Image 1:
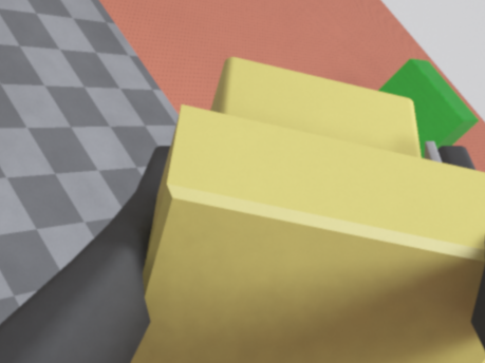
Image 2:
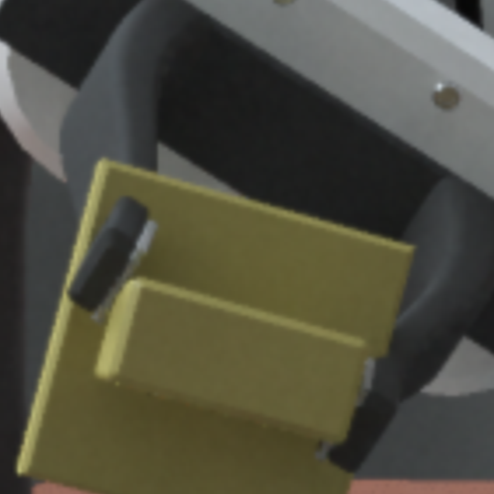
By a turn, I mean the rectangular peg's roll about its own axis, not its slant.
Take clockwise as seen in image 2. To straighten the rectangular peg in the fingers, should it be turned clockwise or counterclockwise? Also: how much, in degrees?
clockwise, 17°
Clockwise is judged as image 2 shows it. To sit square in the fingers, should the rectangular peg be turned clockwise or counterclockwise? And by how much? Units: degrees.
clockwise, 17°
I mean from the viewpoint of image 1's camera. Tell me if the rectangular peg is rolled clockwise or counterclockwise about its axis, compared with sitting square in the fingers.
clockwise
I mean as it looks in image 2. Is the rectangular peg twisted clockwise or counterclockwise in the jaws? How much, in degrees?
counterclockwise, 17°
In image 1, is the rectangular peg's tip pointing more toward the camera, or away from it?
away
